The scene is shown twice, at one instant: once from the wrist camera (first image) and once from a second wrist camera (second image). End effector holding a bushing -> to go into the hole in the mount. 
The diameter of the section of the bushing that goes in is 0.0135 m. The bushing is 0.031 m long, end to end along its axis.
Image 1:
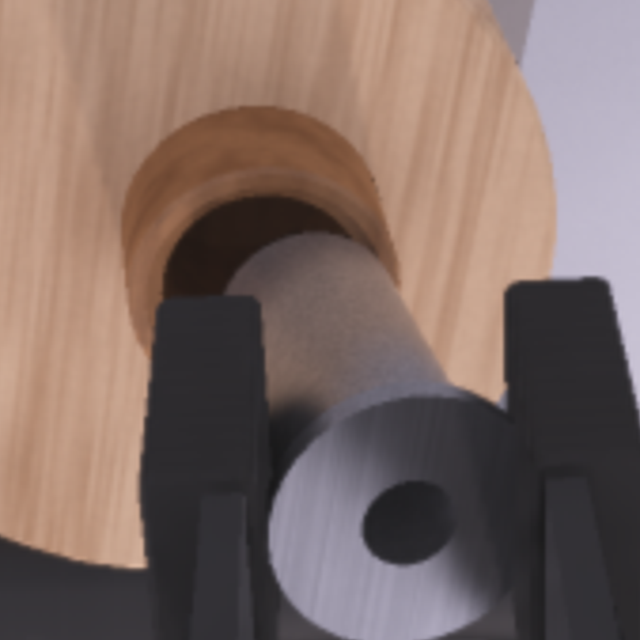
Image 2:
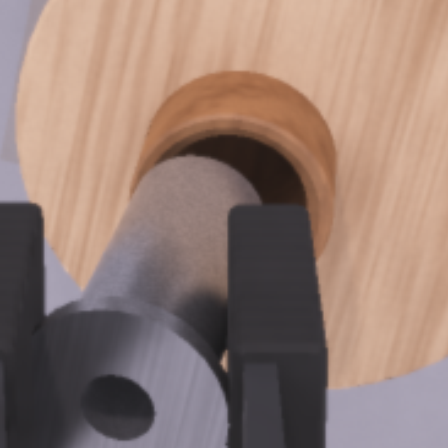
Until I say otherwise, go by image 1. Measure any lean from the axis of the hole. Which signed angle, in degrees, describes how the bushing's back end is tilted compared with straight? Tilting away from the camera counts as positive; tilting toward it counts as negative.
-2°
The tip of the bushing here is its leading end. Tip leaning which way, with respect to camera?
Away from the camera.
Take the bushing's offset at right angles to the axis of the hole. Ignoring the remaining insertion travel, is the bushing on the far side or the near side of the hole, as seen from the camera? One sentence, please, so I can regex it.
It is on the far side.
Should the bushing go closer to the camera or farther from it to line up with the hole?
Closer
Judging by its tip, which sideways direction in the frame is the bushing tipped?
Left
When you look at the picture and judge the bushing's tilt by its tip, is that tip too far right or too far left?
The tip is too far left.
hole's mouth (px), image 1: x=264, y=295
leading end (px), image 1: x=307, y=316
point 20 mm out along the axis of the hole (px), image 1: x=292, y=432
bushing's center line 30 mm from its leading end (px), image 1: x=406, y=516
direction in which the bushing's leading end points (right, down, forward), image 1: [-0.18, -0.48, 0.86]
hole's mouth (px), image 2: x=230, y=210
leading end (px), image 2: x=198, y=217
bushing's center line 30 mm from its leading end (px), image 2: x=120, y=401
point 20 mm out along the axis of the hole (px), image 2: x=210, y=315
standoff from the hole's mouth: 3.0 mm
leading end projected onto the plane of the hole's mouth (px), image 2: x=201, y=203
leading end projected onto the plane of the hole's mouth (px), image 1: x=303, y=297
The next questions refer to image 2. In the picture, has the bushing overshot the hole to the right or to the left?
It has overshot to the left.
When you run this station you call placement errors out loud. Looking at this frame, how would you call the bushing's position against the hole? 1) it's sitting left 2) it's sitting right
1
